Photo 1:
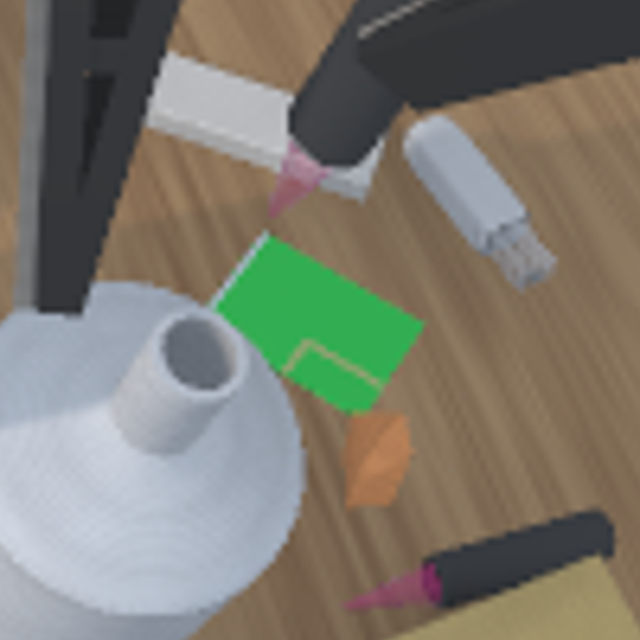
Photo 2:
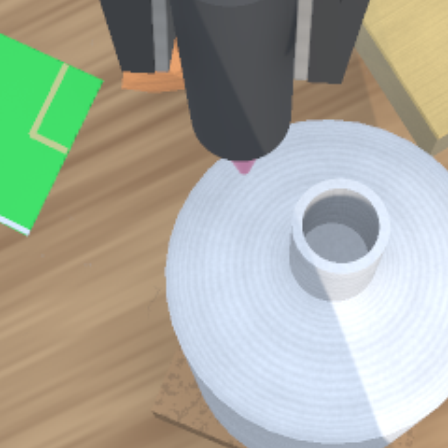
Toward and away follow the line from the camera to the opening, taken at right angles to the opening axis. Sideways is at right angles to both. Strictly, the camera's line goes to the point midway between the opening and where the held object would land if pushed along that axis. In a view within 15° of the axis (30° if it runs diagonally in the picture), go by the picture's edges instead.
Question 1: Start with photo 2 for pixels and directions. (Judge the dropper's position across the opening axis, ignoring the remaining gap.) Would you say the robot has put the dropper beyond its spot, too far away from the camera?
Yes
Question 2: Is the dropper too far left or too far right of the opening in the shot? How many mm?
Left, 16 mm
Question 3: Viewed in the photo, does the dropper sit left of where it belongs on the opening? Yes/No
Yes
